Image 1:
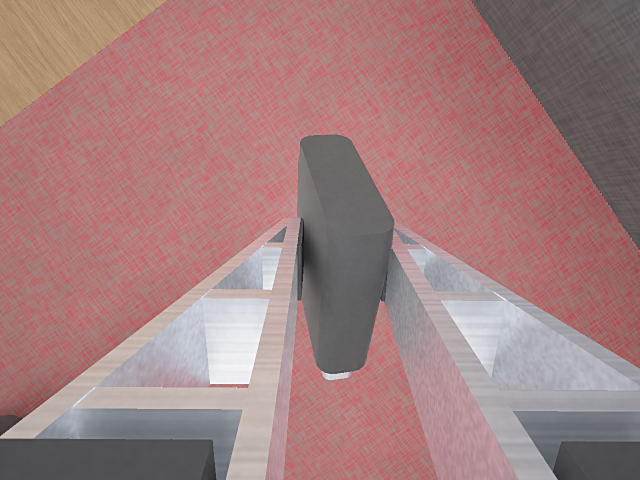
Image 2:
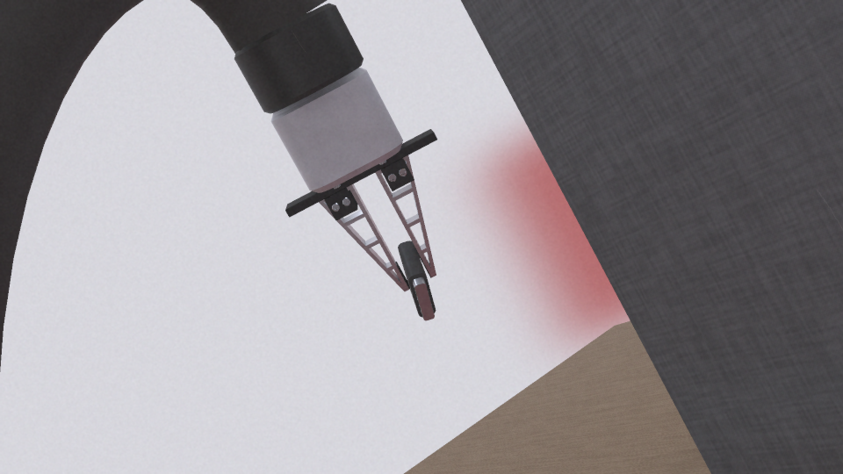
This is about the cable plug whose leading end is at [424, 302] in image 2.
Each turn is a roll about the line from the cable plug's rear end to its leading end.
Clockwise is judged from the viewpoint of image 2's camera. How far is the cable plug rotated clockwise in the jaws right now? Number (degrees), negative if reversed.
11
